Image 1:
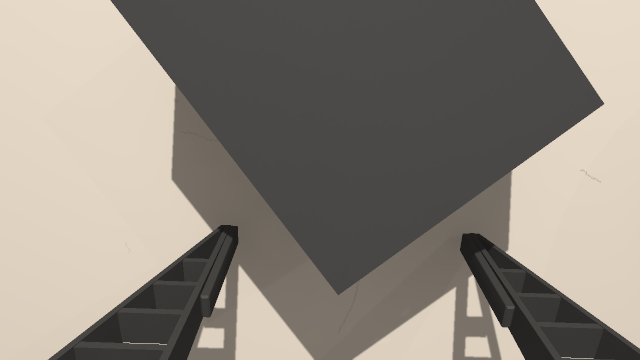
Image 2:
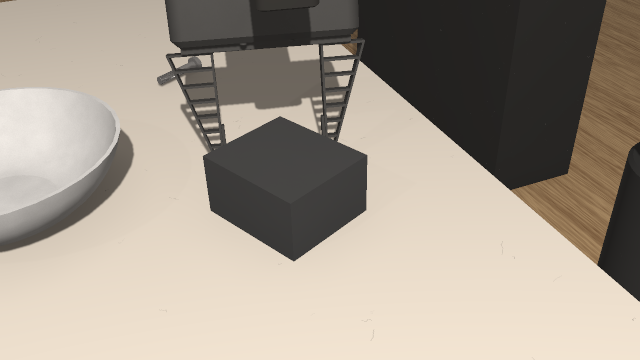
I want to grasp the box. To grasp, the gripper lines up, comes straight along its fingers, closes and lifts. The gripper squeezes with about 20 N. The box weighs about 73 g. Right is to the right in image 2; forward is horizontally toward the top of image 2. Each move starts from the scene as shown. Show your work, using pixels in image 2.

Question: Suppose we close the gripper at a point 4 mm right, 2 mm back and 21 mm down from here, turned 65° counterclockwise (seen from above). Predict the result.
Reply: Open fingertips: [267, 219] and [297, 167]
Their height above the table: -19 mm
Way in: a finger hits the box at [232, 143].
Answer: A finger hits the box on the way in.

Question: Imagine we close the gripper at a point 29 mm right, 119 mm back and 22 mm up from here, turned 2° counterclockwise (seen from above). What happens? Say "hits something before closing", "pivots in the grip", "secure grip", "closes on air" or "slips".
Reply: Open fingertips: [252, 252] and [370, 235]
Their height above the table: 24 mm
Way in: clear.
Between the pads: nothing. They close 4 mm to the side of it.
Answer: closes on air
